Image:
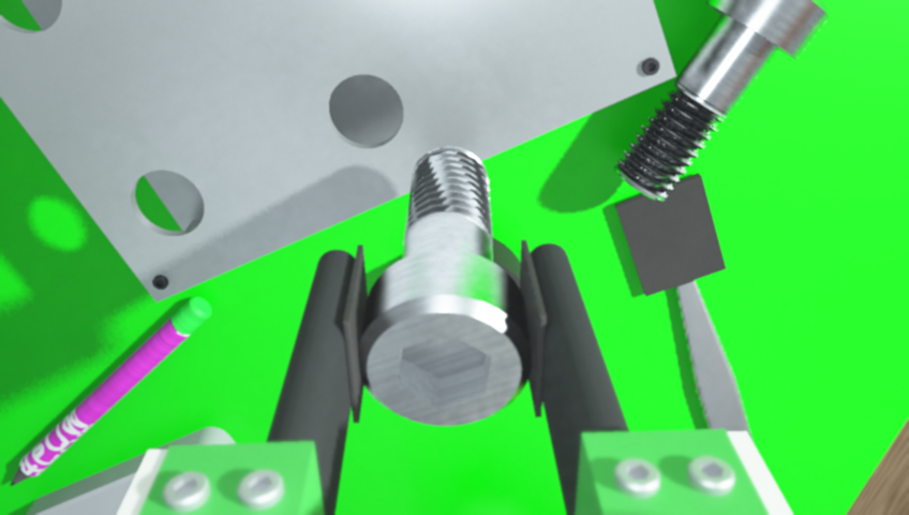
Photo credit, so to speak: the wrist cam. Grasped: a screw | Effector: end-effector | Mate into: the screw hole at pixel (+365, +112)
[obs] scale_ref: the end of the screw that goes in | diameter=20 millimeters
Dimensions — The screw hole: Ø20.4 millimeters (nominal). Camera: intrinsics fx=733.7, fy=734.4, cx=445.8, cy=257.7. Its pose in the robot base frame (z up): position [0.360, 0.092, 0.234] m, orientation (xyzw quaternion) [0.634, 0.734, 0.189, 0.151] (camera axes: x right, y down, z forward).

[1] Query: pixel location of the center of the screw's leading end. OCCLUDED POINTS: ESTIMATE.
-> [450, 180]
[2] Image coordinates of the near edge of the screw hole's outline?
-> [367, 74]
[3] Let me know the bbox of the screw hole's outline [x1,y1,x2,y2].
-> [327, 74, 403, 148]
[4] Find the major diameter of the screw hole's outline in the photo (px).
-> 77 px
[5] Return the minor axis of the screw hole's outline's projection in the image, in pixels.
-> 73 px
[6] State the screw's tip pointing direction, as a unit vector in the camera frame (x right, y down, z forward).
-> [0.02, -0.57, 0.82]
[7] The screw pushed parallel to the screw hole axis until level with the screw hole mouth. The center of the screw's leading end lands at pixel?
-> [448, 155]
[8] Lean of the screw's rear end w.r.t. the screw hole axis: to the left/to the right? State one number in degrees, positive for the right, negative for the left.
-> -1
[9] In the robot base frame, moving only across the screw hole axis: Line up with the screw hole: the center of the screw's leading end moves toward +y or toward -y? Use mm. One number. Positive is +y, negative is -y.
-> -23.8
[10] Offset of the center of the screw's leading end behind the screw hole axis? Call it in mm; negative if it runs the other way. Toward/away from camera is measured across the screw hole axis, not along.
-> 9.7
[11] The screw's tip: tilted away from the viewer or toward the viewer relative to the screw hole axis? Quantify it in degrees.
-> toward, 7°
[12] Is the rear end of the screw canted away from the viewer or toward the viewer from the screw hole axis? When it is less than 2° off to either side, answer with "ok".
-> away
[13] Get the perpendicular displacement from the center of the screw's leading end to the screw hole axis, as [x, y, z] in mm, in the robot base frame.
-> [-8.8, -23.8, 0.0]
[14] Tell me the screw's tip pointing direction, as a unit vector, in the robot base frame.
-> [-0.12, 0.02, -0.99]
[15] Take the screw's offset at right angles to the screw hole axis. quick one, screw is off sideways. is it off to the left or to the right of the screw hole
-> to the right
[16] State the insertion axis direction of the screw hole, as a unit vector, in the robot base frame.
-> [0.00, 0.00, -1.00]
